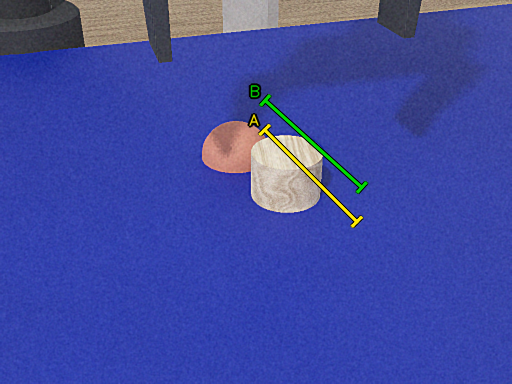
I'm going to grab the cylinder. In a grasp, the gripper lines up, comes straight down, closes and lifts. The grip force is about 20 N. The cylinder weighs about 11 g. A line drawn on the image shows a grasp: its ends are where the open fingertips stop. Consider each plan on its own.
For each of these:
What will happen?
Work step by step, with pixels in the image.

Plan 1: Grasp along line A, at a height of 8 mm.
Open fingertips: (264, 129) and (356, 221)
Way in: a finger hits the dome at (244, 122).
Answer: A finger hits the dome on the way in.

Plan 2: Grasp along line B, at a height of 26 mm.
Open fingertips: (265, 100) and (361, 187)
Way in: clear.
Between the pads: nothing. They close 4 mm short of it.
Answer: The fingers miss it, and close on air.
